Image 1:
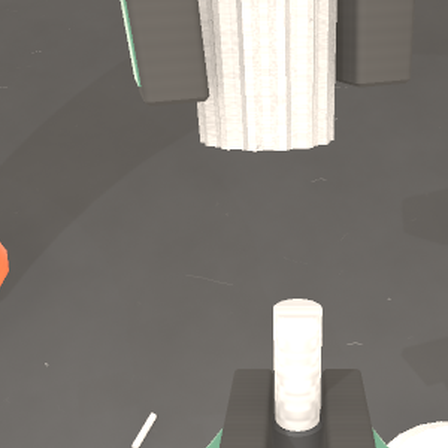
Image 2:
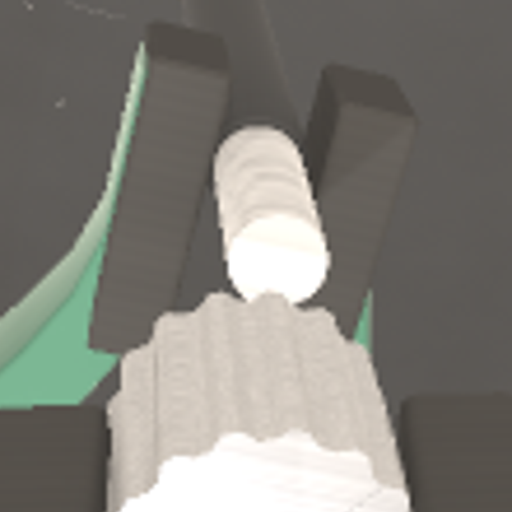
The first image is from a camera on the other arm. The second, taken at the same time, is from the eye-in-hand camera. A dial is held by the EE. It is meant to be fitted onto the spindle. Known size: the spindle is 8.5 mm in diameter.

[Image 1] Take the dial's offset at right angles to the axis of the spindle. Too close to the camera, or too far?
Too close.

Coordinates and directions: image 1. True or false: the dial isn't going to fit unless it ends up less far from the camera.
False

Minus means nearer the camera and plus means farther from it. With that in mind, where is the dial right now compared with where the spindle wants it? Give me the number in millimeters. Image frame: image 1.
-1.0 mm

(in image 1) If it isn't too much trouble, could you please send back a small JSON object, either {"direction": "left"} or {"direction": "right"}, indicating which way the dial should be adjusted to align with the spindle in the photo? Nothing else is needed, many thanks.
{"direction": "right"}
